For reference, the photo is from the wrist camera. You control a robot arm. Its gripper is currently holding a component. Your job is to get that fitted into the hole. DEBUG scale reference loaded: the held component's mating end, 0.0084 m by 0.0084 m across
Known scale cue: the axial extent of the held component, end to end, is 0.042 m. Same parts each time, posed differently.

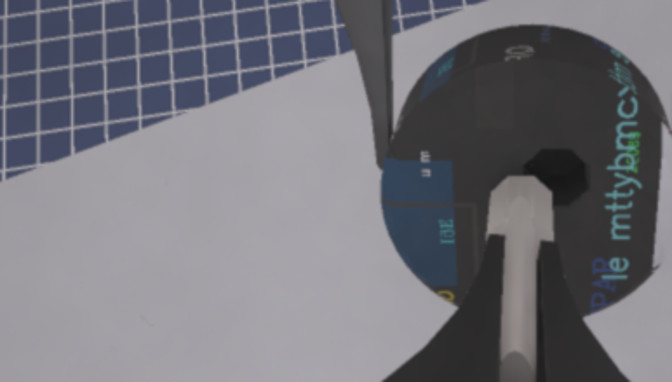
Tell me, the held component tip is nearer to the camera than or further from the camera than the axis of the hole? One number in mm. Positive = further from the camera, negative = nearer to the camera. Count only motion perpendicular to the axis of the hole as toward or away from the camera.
2.9

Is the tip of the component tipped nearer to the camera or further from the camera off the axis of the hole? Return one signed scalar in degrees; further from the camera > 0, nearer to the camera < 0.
3
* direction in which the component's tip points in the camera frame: [0.03, -0.43, 0.90]
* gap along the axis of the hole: 1.3 mm

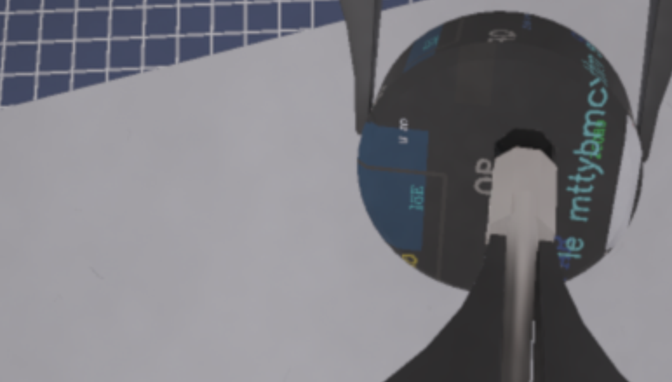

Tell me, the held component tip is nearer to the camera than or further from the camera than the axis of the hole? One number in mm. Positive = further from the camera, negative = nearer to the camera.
-3.1

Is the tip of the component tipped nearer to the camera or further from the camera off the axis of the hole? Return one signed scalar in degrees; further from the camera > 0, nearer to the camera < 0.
-16
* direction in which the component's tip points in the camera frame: [0.06, -0.69, 0.72]
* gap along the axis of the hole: 9.9 mm

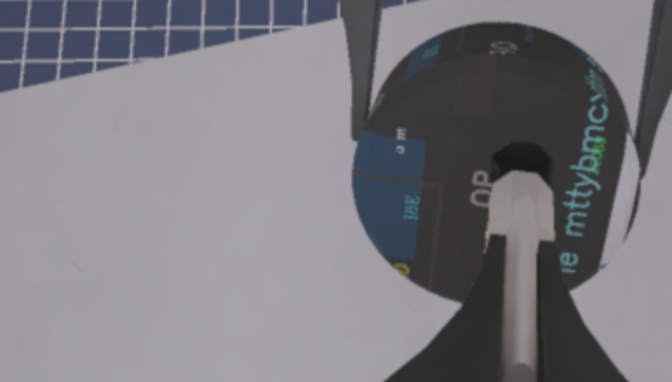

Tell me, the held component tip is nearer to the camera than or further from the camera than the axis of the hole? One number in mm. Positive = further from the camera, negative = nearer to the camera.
0.0

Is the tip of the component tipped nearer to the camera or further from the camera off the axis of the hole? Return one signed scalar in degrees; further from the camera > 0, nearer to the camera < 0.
0
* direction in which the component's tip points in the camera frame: [0.03, -0.47, 0.88]
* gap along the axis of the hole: 7.9 mm

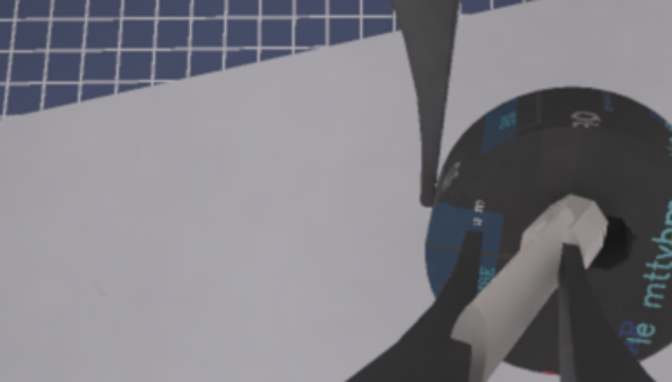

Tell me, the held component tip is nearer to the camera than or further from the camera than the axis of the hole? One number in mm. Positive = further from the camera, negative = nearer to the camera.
-4.6

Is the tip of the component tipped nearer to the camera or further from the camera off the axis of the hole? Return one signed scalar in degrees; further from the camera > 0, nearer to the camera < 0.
14
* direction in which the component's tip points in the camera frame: [0.33, -0.26, 0.91]
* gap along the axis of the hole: 1.7 mm
